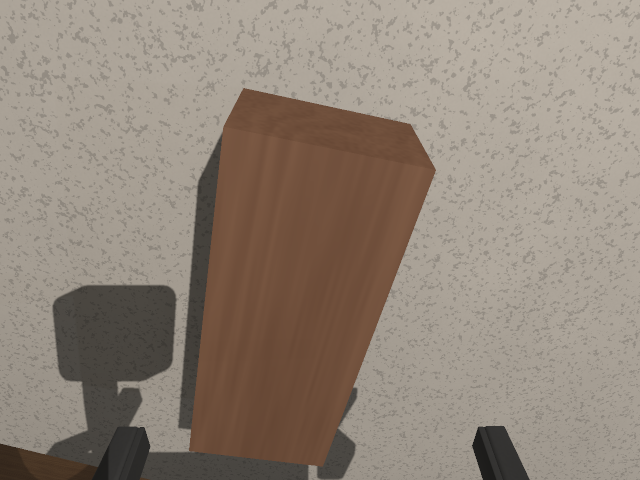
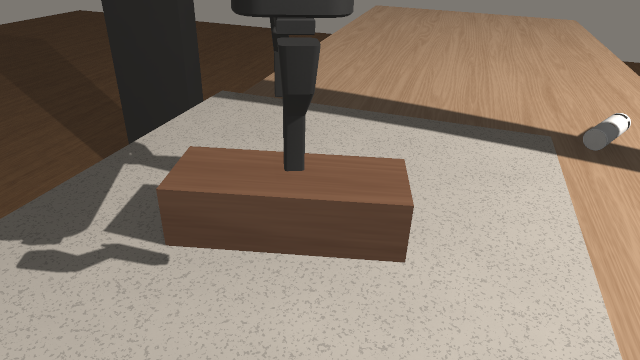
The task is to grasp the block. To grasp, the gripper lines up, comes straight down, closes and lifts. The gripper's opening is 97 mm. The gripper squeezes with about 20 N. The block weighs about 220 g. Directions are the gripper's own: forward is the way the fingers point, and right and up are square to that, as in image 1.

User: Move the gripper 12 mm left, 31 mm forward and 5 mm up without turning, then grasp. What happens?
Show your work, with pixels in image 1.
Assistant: Open fingertips: [139, 345] and [417, 345]
Their height above the table: 46 mm
Way in: clear.
Between the pads: nothing. They close 5 mm short of it.
Answer: The fingers miss it, and close on air.

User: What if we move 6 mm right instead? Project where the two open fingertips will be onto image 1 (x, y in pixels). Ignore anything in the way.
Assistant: [168, 436] and [494, 435]

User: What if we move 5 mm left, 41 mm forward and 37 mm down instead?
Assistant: [183, 401] and [415, 401]
